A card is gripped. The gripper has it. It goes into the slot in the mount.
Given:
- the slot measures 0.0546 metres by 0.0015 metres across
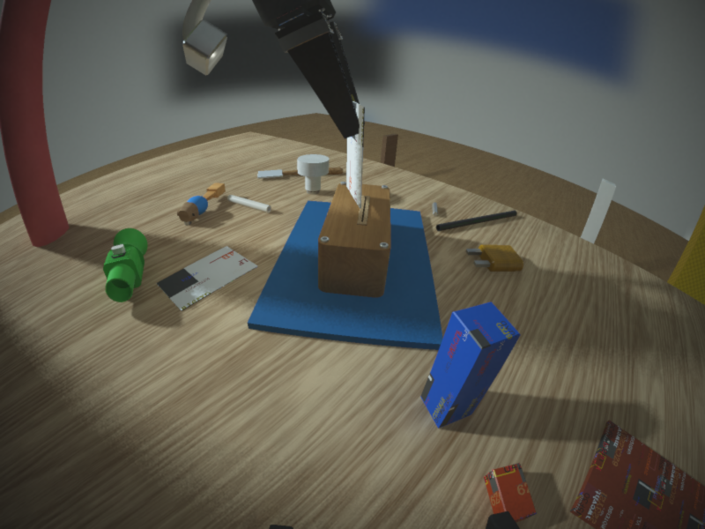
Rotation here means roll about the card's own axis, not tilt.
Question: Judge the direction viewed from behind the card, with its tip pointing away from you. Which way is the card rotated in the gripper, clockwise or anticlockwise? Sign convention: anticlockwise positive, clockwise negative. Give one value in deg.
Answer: 18
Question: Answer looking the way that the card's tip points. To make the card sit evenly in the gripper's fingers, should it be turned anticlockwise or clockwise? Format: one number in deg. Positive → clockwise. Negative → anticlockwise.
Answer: 18
